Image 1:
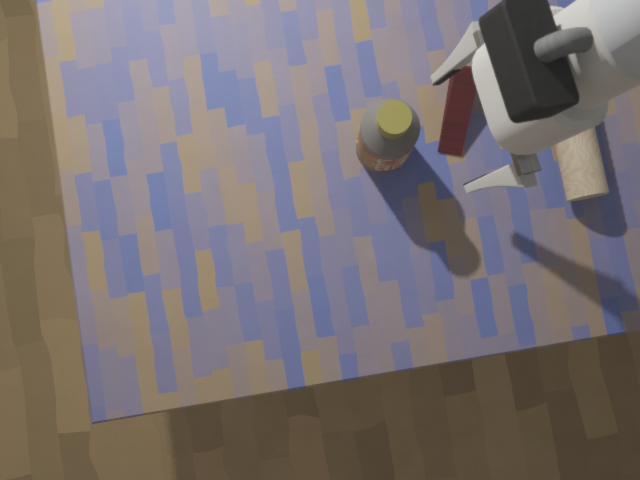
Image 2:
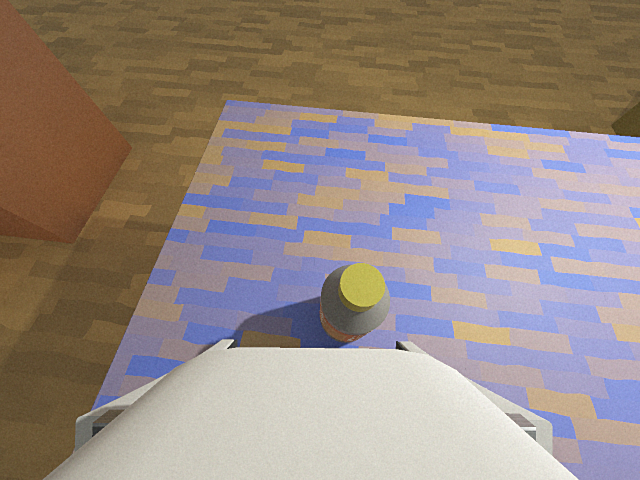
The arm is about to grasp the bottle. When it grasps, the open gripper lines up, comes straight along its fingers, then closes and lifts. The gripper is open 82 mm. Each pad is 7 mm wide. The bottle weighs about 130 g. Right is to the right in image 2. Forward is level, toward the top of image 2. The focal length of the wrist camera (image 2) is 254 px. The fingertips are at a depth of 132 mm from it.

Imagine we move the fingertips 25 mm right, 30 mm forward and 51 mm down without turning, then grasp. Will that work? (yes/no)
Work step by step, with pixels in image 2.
Open fingertips: (295, 308) and (404, 309)
Their height above the table: 69 mm
Way in: clear.
The fingers overlap it by 23 mm from their tips.
Width at the pads: 50 mm
Once gripped, the pads press on it about 10° from head-on.
Weight: about 130 g
Center of mass: (350, 305)
The pads can hold that.
Answer: yes
